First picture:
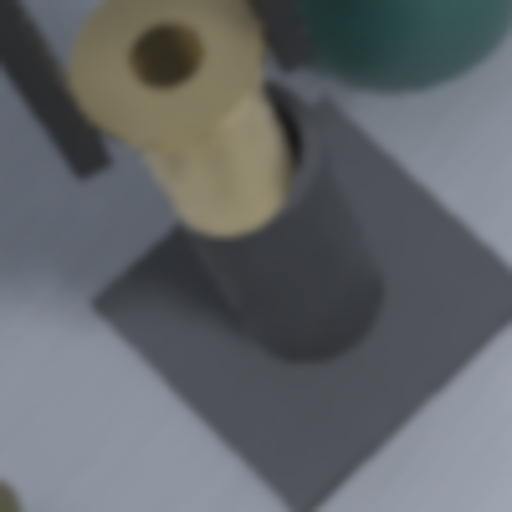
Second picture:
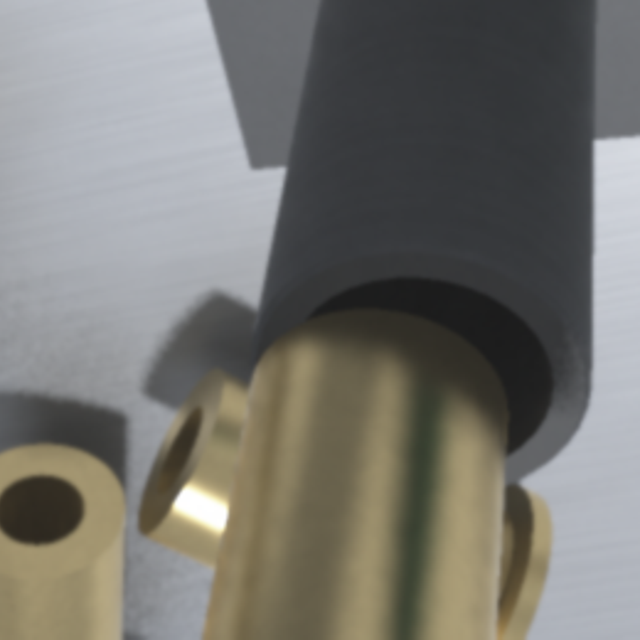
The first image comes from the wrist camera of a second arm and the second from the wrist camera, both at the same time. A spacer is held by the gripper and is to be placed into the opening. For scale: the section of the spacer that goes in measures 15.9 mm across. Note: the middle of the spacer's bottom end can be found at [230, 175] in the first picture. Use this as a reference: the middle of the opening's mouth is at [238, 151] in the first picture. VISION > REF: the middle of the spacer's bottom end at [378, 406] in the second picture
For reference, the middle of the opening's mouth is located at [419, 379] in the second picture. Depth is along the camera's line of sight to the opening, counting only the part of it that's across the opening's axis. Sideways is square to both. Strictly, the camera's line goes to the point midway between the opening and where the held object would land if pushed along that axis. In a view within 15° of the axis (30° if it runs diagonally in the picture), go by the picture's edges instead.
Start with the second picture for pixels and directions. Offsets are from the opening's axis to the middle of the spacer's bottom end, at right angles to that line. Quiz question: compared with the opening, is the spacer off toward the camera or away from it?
Away from it
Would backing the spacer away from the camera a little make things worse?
Yes
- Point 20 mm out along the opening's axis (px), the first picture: [202, 80]
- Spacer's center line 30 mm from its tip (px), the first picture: [172, 68]
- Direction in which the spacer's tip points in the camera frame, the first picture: [0.02, 0.46, 0.89]
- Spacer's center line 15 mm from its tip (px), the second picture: [353, 607]
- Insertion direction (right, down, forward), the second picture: [0.10, -0.48, 0.87]
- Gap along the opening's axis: 0.02 cm
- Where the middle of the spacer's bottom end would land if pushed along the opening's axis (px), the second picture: [378, 405]
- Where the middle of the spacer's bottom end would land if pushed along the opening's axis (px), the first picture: [230, 176]
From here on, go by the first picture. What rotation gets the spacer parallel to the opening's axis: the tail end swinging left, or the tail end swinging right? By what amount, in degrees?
0°
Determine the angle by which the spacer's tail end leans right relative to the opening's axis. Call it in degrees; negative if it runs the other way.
0
